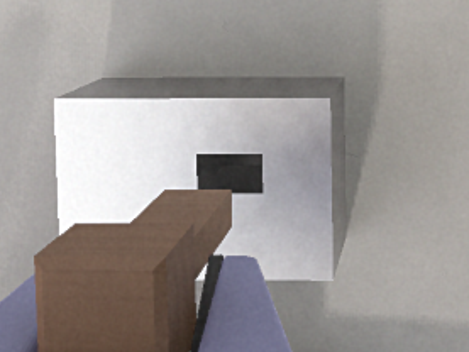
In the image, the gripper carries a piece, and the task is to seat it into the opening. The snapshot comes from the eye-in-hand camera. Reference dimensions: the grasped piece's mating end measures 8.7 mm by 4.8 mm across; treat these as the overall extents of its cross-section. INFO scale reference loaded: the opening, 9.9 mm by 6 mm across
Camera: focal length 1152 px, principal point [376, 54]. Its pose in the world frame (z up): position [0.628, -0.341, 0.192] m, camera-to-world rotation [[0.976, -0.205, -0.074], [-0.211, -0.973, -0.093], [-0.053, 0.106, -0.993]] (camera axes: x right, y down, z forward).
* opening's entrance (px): [229, 174]
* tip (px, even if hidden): [199, 207]
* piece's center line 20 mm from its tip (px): [163, 249]
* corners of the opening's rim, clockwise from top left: [196, 154], [262, 154], [263, 193], [197, 193]
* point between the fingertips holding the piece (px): [155, 269]
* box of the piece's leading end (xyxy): [168, 192, 229, 222]
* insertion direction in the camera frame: [0.05, -0.11, 0.99]
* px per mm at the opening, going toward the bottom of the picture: 6.6
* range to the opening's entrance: 17.4 cm
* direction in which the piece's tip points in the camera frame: [0.05, -0.11, 0.99]
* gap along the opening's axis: 0.0229 m
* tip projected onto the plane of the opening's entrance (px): [230, 170]

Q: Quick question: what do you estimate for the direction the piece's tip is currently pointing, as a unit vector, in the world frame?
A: [0.00, 0.00, -1.00]

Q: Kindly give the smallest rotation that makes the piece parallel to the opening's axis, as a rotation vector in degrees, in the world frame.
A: [0, 0, 0]
